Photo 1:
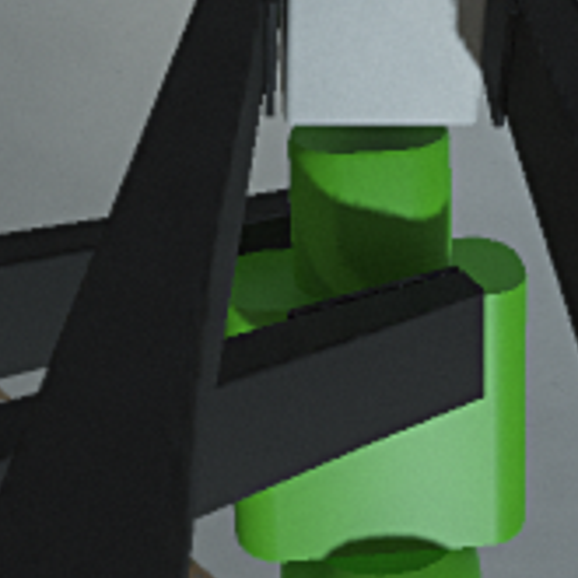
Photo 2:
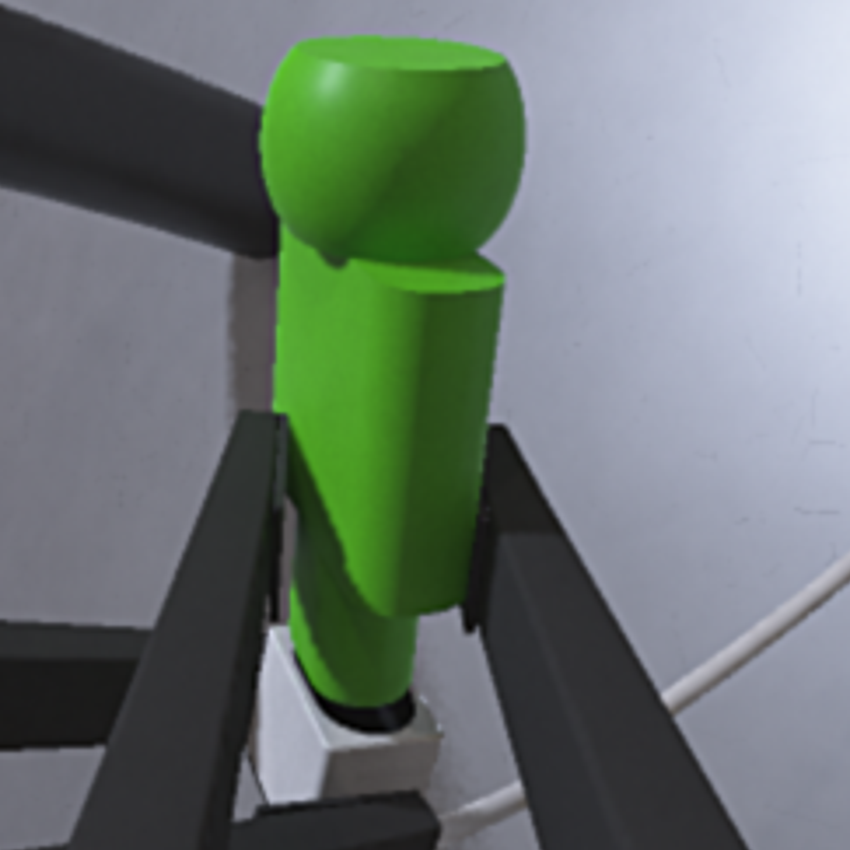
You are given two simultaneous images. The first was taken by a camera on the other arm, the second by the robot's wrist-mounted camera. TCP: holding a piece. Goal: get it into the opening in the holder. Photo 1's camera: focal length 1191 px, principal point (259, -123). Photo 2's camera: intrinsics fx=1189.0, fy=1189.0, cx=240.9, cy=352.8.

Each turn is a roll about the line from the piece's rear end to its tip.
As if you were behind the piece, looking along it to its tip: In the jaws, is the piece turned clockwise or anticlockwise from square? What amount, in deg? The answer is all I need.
Anticlockwise, 18.3 degrees
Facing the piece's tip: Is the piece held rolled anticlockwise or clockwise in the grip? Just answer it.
Clockwise
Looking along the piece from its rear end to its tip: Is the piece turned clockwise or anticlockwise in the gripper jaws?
Anticlockwise
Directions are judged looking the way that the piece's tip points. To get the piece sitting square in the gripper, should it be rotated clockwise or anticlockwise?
Clockwise
